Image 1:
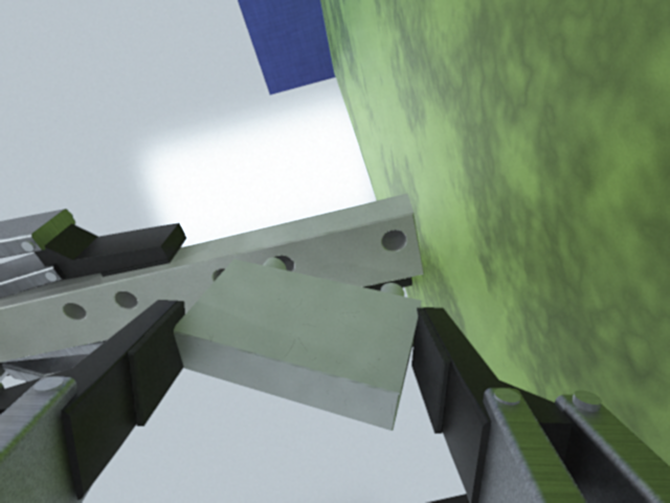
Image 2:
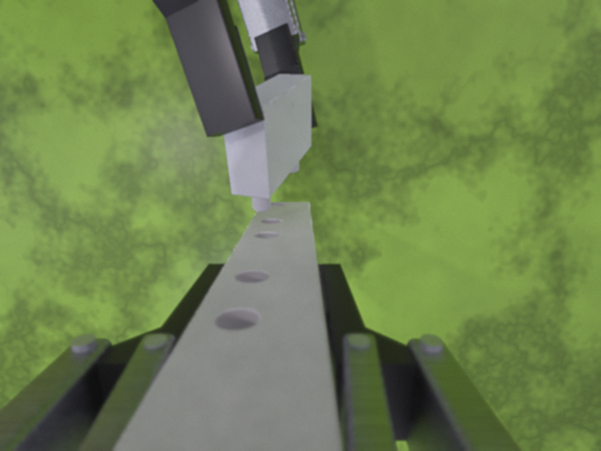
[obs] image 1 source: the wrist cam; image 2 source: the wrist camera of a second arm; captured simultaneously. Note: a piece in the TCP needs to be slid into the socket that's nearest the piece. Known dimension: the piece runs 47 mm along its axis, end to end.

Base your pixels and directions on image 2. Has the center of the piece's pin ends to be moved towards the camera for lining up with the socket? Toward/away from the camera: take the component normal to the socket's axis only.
No

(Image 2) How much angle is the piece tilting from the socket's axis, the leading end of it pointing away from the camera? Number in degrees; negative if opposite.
18

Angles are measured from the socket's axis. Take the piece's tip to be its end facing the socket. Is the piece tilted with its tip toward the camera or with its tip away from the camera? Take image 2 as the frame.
It's tilted 18° with its tip away from the camera.

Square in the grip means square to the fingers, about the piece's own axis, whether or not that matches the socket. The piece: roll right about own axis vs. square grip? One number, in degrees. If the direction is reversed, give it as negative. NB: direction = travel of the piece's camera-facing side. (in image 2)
1

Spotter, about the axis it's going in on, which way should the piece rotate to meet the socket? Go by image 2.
Counterclockwise

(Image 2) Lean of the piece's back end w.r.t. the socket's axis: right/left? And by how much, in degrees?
Left, 2 degrees

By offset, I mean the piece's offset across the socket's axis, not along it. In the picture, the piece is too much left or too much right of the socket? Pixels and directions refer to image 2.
Too much right

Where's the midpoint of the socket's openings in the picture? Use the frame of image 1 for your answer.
(337, 253)

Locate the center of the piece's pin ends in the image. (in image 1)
(332, 278)

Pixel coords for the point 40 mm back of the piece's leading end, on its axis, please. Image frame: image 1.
(289, 360)

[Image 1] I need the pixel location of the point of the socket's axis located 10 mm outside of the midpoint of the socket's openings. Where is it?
(337, 268)

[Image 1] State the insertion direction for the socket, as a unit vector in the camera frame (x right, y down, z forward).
[0.01, -0.55, 0.84]

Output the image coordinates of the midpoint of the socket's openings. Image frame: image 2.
(274, 211)

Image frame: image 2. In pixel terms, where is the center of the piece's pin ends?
(278, 187)

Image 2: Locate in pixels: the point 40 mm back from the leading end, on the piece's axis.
(273, 104)

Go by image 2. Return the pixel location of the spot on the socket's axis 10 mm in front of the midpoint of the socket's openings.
(274, 192)

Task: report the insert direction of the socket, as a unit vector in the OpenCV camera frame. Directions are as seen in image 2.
[0.00, 0.97, 0.26]

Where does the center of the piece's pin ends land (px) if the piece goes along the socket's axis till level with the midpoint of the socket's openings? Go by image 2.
(278, 212)

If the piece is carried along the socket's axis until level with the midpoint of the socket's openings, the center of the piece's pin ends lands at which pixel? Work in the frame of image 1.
(333, 259)
